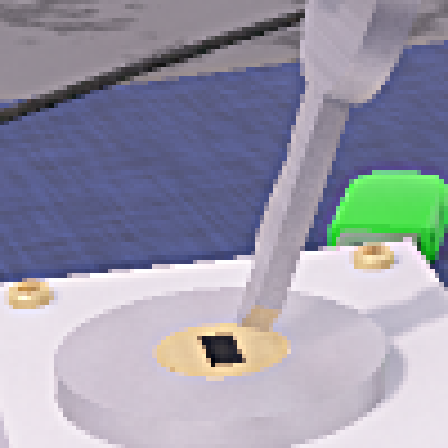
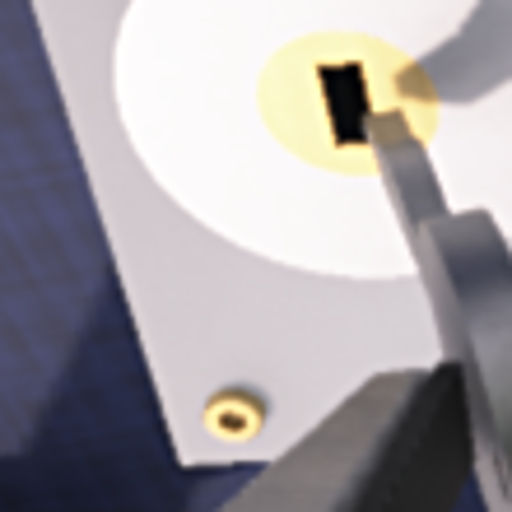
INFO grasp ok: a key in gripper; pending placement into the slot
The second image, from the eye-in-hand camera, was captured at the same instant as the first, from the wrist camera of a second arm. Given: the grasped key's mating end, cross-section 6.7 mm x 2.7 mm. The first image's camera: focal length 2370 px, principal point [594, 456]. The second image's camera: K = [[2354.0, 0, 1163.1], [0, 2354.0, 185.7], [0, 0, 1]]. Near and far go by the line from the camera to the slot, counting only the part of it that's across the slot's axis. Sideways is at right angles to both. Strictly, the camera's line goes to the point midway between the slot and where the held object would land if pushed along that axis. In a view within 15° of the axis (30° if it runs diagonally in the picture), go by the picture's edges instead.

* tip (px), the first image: [251, 325]
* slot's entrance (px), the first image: [221, 349]
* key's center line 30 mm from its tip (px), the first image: [351, 24]
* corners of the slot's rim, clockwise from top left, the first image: [197, 337], [232, 333], [246, 362], [211, 367]
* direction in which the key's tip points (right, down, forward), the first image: [-0.34, 0.90, 0.27]
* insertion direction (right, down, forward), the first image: [-0.01, 0.90, 0.44]
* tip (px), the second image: [384, 123]
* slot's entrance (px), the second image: [348, 104]
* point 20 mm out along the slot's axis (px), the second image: [290, 278]
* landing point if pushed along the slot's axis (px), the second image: [390, 105]
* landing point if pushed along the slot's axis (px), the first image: [252, 347]
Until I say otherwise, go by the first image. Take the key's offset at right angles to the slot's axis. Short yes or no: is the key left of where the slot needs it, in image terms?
No
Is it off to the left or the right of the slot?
right
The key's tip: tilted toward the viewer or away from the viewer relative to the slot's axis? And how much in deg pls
toward, 6°
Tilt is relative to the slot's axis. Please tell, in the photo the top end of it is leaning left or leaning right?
right
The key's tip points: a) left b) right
a
